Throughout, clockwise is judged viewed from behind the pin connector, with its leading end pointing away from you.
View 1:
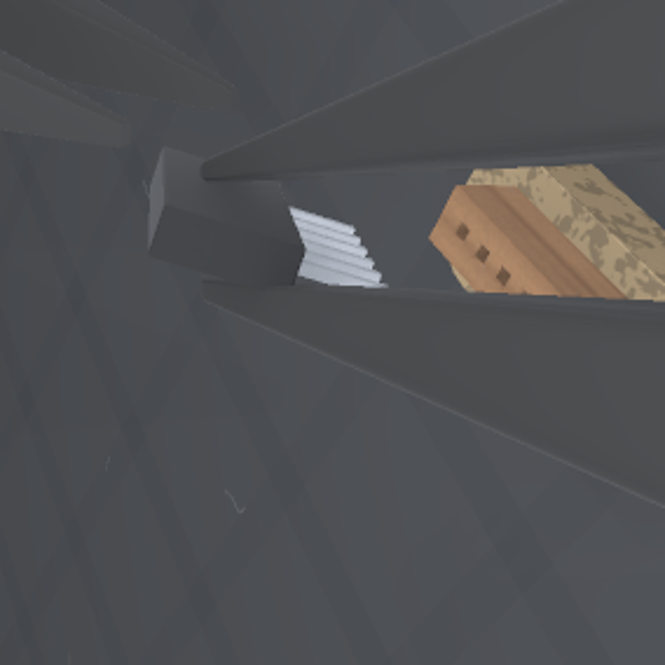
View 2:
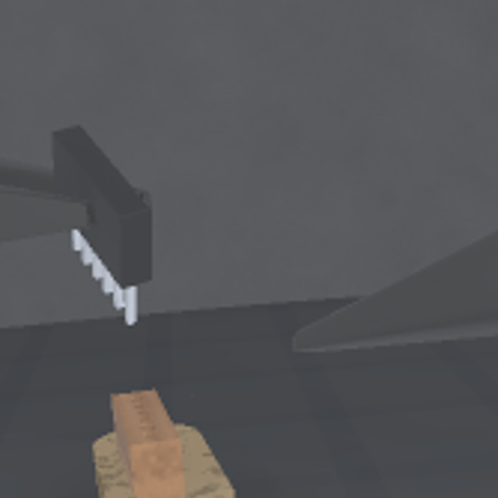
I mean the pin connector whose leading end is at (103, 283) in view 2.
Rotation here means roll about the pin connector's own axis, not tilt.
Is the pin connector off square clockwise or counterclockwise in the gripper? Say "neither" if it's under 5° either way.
clockwise

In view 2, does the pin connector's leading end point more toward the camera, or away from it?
away
